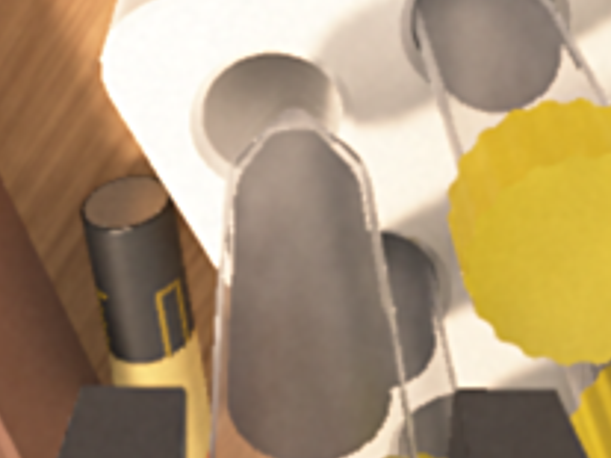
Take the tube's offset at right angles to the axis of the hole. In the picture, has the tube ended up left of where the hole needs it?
No
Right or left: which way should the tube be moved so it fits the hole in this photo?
left
